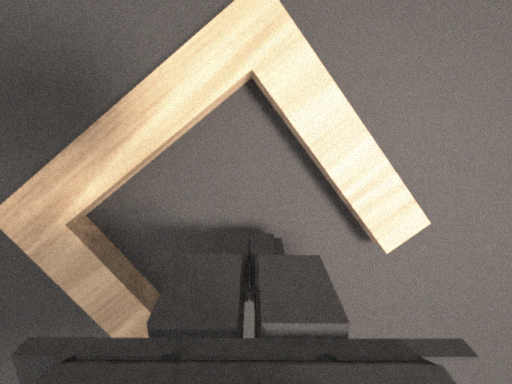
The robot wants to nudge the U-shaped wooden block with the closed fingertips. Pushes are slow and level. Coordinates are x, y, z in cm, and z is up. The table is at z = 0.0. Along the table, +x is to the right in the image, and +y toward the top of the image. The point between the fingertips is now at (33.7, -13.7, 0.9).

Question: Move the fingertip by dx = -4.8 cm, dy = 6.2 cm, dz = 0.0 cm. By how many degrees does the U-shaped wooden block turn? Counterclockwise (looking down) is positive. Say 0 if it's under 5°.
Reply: 0

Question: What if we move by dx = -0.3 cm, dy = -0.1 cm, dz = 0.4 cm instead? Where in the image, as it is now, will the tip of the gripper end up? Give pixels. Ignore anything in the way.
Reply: (242, 261)

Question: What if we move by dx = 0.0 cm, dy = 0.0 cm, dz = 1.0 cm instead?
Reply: (249, 265)
